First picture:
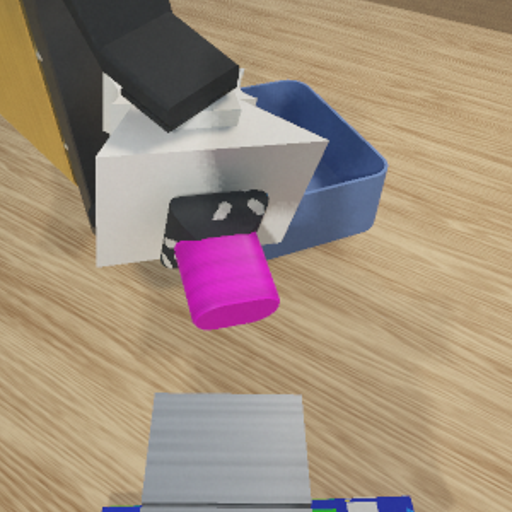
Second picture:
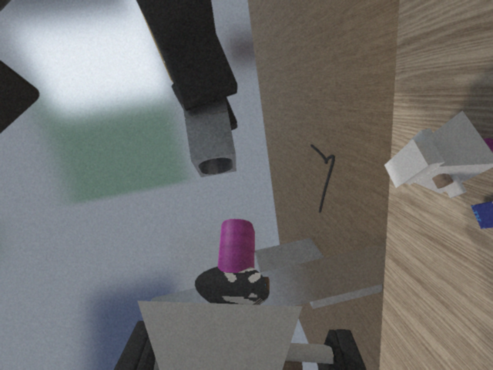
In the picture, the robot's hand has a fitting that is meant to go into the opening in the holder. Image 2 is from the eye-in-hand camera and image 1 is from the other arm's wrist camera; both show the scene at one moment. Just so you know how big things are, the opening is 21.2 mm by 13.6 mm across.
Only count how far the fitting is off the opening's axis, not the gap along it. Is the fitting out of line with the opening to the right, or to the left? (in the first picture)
right

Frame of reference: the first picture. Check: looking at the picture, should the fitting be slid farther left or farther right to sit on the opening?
Farther left

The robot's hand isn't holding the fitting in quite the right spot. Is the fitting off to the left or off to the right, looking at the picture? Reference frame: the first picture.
It's off to the right.

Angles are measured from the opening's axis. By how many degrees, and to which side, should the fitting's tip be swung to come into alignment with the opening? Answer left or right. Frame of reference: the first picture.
16.1 degrees, left

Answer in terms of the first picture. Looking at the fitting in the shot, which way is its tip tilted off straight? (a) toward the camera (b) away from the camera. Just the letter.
b

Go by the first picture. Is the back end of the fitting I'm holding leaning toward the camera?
Yes.

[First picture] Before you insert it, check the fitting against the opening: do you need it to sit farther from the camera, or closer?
Closer

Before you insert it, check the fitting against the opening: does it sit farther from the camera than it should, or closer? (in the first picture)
Farther
